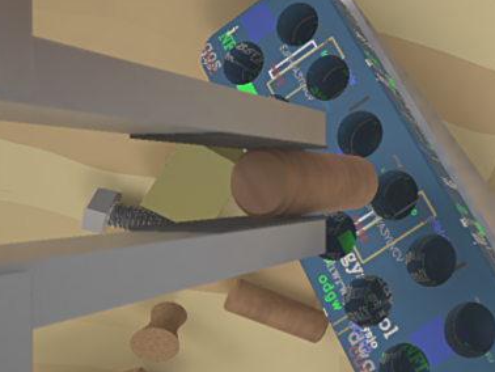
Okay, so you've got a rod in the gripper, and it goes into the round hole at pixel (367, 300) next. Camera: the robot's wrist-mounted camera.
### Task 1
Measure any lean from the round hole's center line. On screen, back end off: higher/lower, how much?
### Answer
Lower, 9°
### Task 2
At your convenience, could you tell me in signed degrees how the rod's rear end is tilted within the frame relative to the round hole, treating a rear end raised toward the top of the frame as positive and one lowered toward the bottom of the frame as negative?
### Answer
-9°
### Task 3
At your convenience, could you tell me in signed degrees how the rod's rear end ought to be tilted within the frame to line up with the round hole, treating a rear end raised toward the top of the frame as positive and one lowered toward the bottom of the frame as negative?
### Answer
+9°
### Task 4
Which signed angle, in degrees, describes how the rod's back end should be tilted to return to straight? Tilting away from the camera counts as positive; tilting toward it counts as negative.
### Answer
+2°
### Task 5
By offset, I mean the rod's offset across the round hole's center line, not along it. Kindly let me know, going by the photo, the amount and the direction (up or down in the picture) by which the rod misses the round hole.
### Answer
Up, 37 mm
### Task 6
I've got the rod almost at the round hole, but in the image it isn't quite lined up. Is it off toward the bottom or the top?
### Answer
top
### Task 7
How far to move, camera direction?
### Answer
4 mm toward the camera.
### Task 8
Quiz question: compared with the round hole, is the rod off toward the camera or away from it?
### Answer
Away from it
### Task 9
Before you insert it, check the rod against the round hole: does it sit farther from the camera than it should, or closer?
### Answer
Farther
